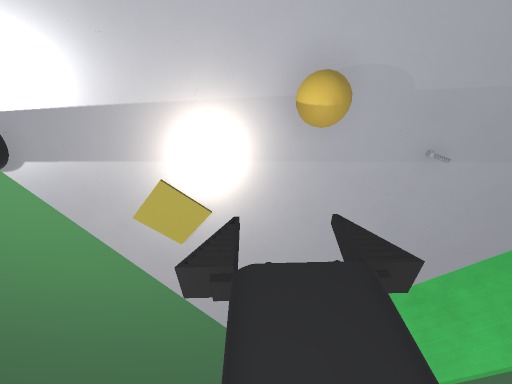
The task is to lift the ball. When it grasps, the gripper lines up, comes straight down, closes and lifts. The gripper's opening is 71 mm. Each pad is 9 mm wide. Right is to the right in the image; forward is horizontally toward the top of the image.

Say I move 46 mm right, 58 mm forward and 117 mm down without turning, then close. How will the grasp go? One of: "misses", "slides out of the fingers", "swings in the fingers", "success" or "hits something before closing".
success

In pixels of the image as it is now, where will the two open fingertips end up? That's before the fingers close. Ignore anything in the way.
[285, 109] and [351, 107]

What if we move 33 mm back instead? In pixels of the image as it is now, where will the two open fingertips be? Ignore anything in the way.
[241, 251] and [324, 249]

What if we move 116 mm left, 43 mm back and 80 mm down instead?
[144, 206] and [205, 205]

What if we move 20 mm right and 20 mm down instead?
[264, 205] and [348, 203]

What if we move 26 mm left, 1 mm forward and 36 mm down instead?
[212, 194] and [291, 192]
